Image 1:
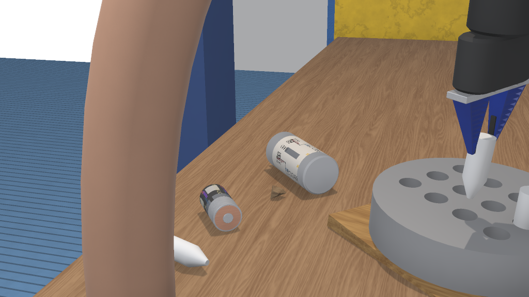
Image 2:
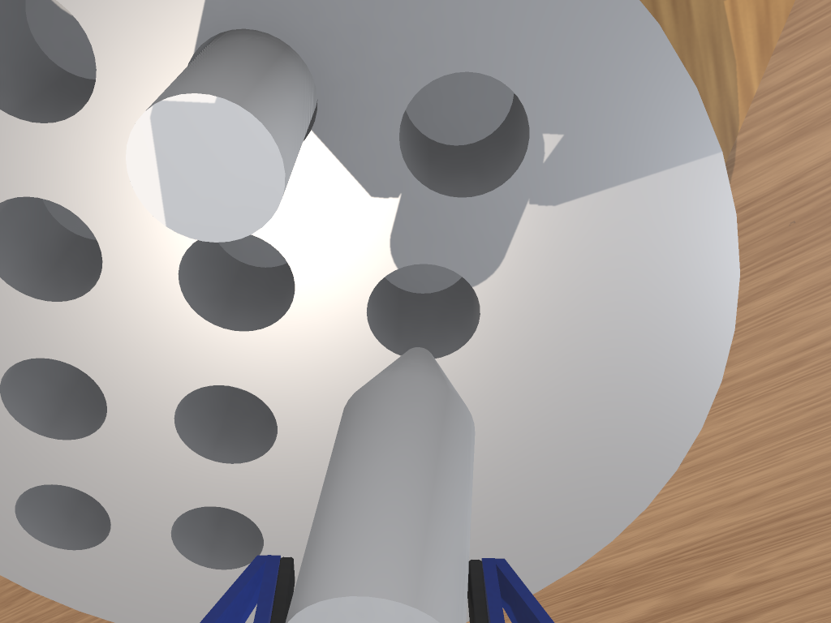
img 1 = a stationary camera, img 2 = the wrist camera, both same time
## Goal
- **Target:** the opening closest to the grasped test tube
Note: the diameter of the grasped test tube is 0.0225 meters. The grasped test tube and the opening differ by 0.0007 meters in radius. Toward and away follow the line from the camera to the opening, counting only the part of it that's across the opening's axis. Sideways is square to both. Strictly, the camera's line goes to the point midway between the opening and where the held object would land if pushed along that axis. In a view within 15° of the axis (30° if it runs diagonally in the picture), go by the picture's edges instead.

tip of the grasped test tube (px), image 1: (469, 197)
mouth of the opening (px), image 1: (464, 214)
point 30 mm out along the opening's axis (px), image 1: (469, 186)
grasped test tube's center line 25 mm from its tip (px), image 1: (475, 173)
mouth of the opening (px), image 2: (423, 313)
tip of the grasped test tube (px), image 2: (418, 359)
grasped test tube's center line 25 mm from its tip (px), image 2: (404, 448)
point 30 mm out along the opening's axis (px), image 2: (423, 404)
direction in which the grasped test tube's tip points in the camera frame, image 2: [0.10, -0.53, 0.84]
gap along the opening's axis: 19 mm
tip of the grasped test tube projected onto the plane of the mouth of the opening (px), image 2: (419, 307)
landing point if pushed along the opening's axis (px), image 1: (466, 214)
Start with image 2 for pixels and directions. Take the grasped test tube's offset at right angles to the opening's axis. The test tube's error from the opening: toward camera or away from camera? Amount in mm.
Toward camera, 2 mm.
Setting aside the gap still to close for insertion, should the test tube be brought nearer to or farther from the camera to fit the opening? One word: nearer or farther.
farther
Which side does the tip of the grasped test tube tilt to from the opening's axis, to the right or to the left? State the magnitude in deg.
5.1 degrees right
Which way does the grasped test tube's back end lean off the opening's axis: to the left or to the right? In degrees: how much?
5.1 degrees left
